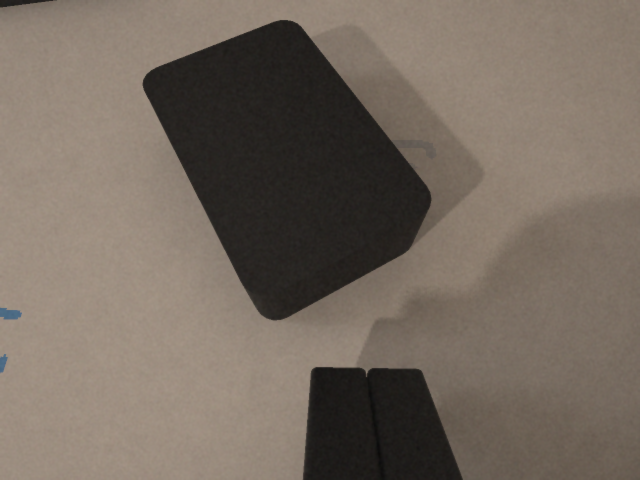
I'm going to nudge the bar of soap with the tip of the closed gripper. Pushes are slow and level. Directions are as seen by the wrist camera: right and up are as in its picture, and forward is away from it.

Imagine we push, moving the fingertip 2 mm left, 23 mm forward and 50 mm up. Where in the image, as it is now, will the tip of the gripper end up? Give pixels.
[350, 196]

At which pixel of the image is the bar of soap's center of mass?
[280, 160]

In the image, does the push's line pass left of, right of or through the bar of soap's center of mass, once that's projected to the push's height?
Right of it

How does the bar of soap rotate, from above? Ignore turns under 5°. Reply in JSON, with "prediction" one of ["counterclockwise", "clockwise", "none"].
{"prediction": "counterclockwise"}

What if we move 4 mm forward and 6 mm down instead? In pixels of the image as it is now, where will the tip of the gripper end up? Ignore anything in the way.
[364, 404]

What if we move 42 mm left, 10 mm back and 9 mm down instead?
[189, 441]

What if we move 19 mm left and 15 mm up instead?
[291, 326]

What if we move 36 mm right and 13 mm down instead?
[509, 437]

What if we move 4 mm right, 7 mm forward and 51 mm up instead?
[378, 185]
